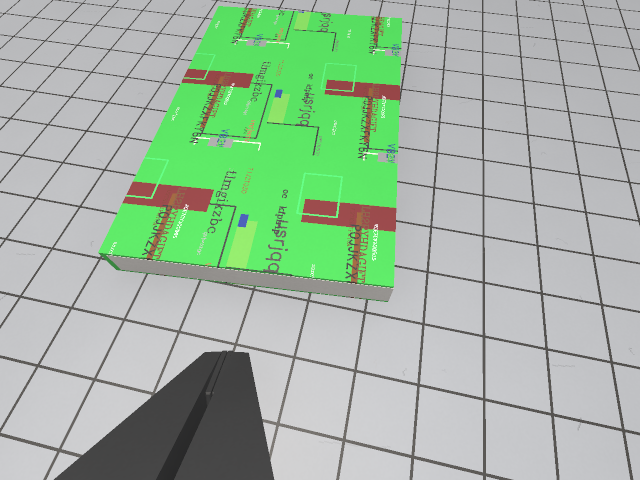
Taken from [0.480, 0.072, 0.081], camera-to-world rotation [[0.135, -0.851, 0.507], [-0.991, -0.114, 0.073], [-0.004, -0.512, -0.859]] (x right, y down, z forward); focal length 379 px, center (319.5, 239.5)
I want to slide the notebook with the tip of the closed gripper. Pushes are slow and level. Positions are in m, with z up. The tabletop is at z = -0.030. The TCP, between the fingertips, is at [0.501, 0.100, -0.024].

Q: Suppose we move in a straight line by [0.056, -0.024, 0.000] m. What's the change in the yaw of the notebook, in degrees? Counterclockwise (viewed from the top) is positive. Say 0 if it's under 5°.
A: 14
